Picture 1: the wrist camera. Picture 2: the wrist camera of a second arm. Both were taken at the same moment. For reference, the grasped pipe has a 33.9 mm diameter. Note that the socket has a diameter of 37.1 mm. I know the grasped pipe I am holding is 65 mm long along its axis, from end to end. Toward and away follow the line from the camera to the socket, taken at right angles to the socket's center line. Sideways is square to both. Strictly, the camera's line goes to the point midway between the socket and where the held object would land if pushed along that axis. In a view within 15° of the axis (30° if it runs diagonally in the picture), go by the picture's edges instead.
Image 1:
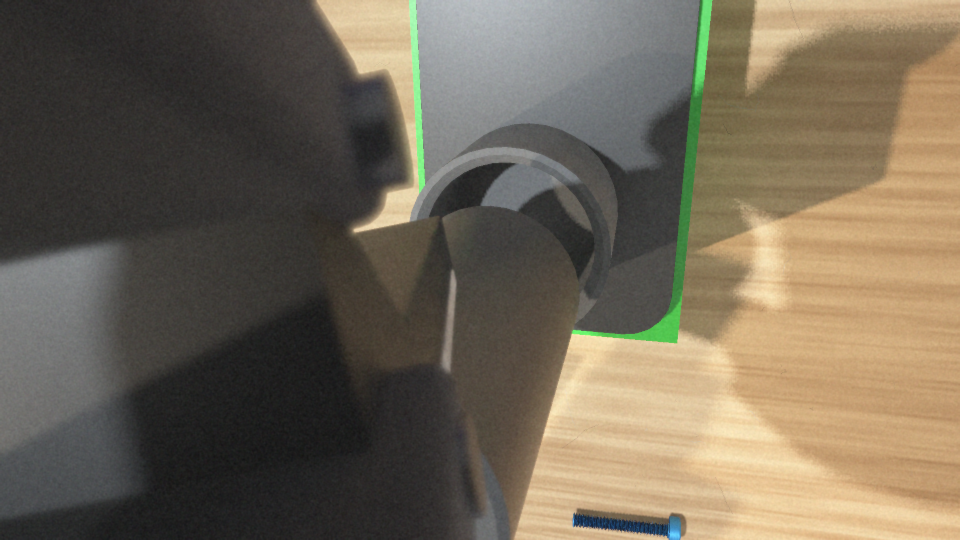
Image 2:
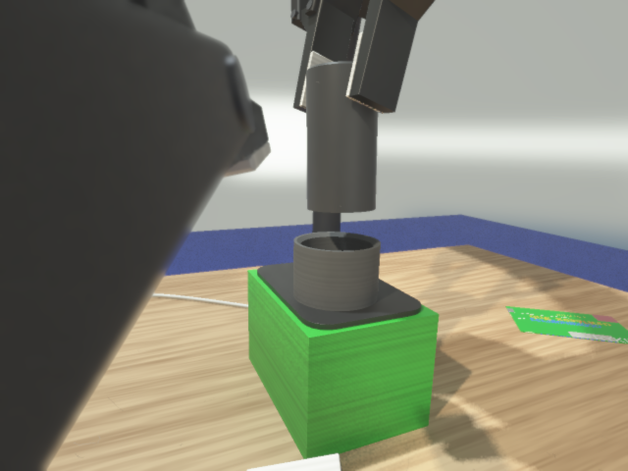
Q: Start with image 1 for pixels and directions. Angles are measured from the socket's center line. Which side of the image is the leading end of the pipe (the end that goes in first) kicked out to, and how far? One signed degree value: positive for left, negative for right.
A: -2°
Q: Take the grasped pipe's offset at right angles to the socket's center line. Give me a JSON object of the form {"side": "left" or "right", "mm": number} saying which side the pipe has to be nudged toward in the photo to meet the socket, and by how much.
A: {"side": "left", "mm": 1.5}
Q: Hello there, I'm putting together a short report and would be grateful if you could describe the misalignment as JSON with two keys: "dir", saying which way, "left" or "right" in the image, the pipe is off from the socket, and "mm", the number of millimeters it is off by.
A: {"dir": "right", "mm": 1.5}
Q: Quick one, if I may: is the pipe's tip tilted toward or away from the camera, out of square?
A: Away
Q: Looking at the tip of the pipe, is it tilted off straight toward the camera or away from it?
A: Away
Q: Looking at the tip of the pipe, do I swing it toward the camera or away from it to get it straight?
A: Toward
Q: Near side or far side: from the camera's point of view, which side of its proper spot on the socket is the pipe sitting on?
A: Far side
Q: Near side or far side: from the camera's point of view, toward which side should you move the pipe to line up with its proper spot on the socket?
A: Near side
